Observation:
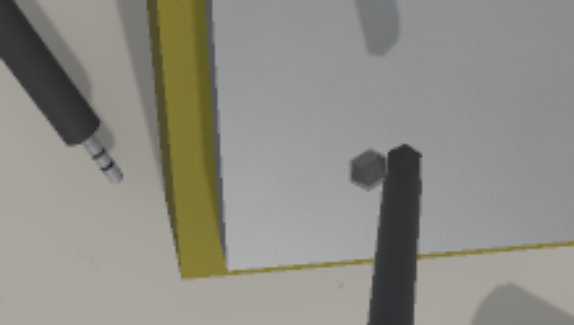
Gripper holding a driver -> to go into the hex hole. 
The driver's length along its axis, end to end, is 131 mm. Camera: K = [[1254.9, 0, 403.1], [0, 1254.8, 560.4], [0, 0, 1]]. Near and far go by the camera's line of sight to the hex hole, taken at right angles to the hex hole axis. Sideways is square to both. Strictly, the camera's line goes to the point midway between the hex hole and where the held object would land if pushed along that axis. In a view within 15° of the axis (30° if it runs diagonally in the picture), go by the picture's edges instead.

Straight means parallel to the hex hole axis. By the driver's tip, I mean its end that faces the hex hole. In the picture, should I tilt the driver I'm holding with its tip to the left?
Yes
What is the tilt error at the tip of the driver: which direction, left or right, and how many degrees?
Right, 13.3°
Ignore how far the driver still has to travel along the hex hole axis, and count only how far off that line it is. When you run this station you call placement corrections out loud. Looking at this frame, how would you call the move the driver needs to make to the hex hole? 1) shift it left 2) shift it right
1
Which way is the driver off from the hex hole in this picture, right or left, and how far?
Right, 7 mm
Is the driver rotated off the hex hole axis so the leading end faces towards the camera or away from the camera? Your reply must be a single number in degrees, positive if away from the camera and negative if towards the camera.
8.7
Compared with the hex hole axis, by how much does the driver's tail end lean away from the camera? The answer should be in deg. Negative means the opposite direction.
-8.7
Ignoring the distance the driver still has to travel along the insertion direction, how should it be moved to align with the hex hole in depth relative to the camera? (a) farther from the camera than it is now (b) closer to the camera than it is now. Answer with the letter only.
a
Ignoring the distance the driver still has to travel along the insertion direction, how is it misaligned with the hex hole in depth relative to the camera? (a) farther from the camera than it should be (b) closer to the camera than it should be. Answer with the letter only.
b
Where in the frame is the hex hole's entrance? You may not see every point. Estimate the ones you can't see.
x=369, y=170
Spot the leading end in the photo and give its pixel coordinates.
x=404, y=160
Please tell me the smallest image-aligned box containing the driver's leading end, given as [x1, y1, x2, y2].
[389, 145, 419, 174]
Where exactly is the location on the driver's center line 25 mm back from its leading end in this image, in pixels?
x=399, y=222
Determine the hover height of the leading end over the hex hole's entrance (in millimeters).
12
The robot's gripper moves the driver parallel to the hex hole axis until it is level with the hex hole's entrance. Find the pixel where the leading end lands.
x=390, y=132
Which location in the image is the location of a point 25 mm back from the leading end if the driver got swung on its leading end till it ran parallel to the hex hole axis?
x=436, y=227
